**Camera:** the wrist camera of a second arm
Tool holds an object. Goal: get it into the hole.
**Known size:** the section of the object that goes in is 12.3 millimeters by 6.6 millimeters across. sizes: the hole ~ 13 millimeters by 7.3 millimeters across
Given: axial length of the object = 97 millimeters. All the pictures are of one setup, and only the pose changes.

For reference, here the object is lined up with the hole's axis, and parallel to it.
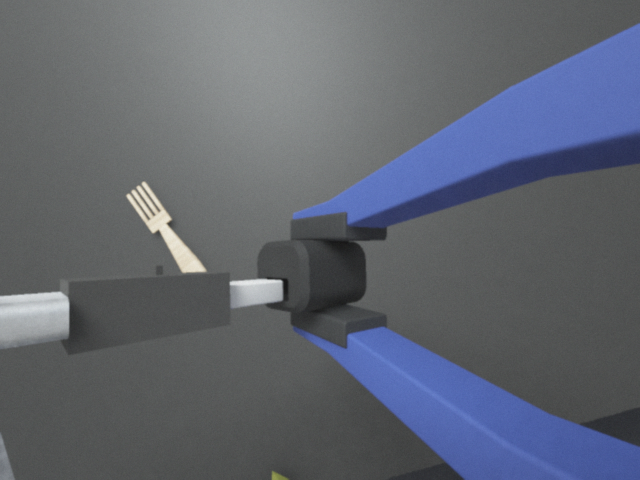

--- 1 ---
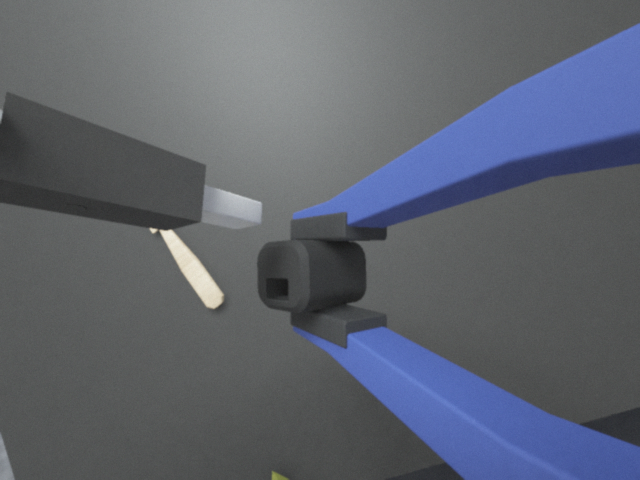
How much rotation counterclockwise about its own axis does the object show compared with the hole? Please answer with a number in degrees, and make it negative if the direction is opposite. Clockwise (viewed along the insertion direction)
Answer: 3
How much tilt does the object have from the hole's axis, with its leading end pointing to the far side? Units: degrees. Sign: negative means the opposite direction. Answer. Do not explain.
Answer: 6
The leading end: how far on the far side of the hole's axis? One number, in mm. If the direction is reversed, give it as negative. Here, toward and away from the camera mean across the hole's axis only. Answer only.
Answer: -3.9
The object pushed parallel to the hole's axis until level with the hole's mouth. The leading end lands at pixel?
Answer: [282, 219]

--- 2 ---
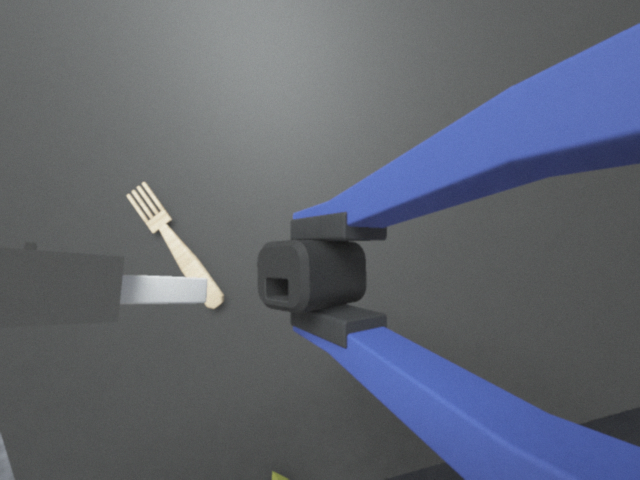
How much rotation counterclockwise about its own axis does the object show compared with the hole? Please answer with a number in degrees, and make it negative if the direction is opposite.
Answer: 6
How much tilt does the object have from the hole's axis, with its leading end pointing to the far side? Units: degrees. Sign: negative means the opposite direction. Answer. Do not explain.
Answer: -1
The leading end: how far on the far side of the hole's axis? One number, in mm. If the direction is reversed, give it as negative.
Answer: 0.2
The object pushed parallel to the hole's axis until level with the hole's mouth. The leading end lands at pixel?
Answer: [275, 283]

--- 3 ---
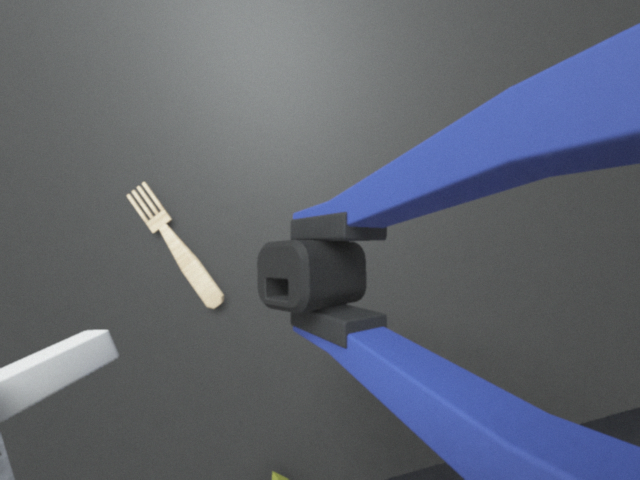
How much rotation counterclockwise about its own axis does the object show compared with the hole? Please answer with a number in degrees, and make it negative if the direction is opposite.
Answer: 6
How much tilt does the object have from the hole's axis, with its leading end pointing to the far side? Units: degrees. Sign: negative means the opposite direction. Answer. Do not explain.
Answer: 9
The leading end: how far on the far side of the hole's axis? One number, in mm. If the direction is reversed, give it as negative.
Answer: -1.3
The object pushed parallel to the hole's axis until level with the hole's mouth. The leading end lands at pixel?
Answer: [281, 311]

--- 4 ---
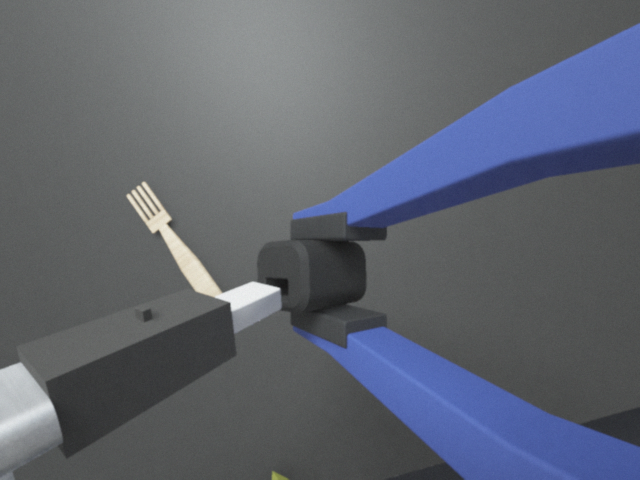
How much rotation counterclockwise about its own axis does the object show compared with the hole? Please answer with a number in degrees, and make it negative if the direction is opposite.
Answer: -9
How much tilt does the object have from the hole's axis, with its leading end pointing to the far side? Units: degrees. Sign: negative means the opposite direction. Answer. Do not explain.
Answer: 7
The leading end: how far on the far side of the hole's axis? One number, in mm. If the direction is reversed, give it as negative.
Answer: -5.6
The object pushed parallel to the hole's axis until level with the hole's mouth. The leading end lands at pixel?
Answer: [286, 292]

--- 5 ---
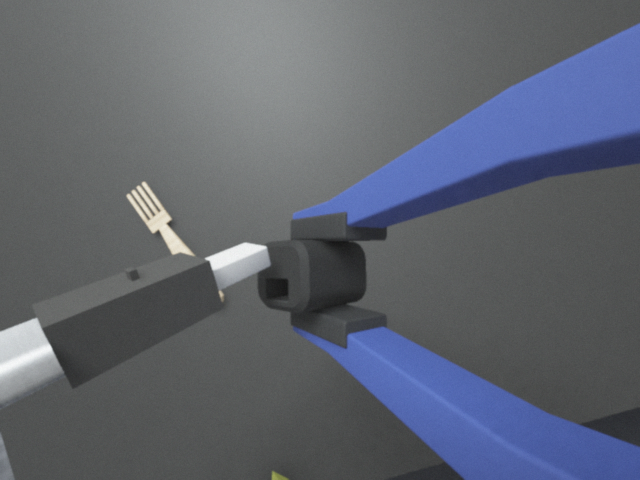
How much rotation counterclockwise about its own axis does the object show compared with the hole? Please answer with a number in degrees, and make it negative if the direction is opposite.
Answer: -9
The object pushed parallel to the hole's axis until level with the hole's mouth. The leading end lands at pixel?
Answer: [274, 253]
